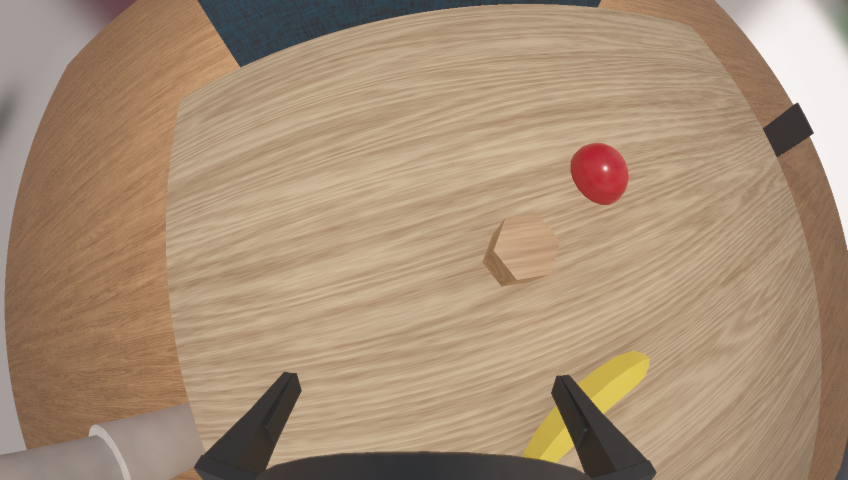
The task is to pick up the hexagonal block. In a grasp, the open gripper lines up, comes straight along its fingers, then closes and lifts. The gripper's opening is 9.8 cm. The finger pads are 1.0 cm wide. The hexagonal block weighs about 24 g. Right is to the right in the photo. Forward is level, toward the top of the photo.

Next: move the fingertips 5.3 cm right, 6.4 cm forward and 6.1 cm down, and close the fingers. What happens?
It's held firmly, and lifts cleanly.

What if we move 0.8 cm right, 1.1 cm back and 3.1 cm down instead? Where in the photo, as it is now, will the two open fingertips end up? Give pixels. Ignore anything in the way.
(341, 393) and (543, 391)

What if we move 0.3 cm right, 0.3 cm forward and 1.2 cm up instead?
(295, 381) and (574, 381)

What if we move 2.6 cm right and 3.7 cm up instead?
(335, 417) and (666, 388)

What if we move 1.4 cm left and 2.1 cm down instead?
(291, 369) and (506, 377)

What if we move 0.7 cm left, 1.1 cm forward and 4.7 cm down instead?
(321, 344) and (505, 348)

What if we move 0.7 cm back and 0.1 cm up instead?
(299, 400) and (553, 402)

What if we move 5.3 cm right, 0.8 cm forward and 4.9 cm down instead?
(434, 353) and (601, 343)

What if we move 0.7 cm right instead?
(315, 383) and (568, 382)
